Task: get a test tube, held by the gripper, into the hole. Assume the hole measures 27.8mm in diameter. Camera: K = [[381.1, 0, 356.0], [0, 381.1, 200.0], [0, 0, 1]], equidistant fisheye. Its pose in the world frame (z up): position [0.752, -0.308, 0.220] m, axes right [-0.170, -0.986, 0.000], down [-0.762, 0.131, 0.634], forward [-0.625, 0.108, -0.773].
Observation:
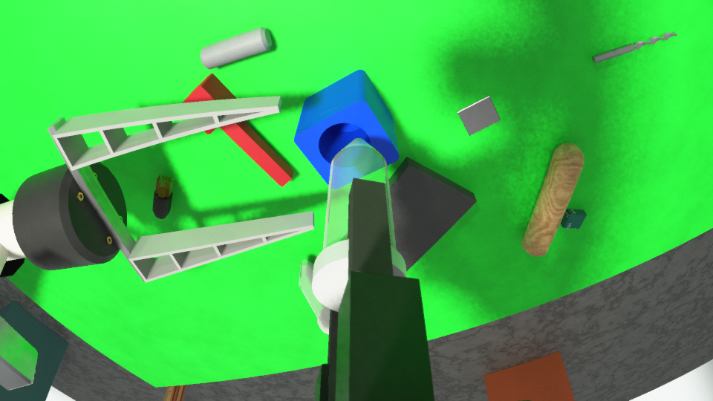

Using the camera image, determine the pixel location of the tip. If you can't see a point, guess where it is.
(358, 143)
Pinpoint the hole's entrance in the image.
(344, 146)
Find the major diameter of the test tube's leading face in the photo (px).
13
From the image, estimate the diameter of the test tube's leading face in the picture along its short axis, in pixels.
11
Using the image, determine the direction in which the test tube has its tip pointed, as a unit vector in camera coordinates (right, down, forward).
[0.00, -0.63, 0.77]
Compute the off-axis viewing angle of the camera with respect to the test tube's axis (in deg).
31
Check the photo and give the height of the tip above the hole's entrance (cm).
0.70
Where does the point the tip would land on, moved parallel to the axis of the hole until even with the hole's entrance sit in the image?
(358, 136)
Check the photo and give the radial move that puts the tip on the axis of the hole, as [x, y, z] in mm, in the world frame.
[-4.4, 8.3, 0.0]
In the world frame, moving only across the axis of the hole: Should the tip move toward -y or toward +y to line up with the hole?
+y
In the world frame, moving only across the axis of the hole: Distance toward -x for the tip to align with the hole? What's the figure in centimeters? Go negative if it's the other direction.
+0.44
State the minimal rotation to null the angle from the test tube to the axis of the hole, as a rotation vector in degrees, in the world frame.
[0, 0, 0]
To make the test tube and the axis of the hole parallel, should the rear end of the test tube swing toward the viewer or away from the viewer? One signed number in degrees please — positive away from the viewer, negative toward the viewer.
0
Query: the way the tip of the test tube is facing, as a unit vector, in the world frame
[0.00, 0.00, -1.00]
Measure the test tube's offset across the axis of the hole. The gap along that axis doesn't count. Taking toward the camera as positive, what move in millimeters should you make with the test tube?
-5.9 mm
